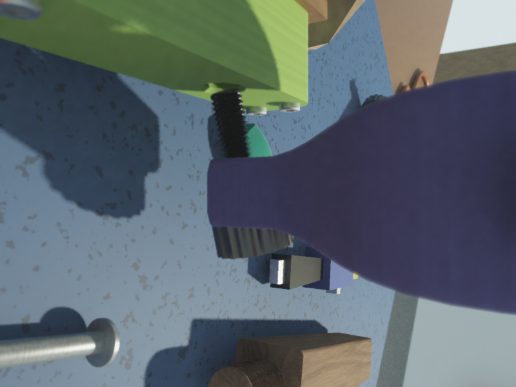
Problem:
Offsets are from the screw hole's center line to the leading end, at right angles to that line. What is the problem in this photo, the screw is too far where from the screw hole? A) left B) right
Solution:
B
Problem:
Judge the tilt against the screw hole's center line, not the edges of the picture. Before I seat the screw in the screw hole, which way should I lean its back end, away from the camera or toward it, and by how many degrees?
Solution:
Toward the camera, by 3.2 degrees.
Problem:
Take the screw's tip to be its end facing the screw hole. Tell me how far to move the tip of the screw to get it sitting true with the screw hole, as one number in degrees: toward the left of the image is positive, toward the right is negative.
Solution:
-11.0°
